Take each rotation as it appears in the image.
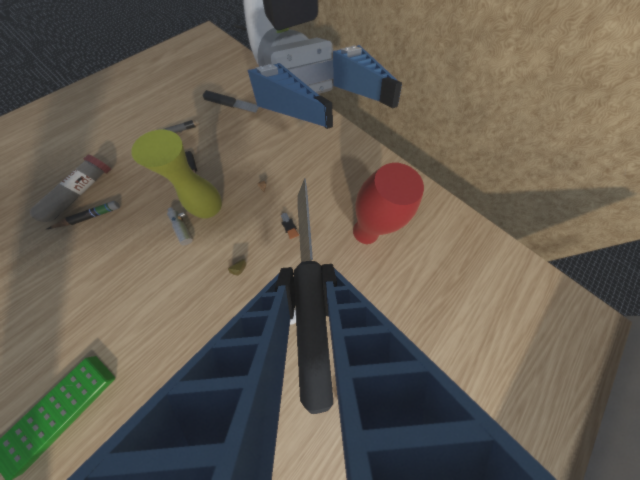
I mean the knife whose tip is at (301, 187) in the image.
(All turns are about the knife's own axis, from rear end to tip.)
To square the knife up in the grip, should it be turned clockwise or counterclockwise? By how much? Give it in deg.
19° counterclockwise
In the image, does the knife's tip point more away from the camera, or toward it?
Away
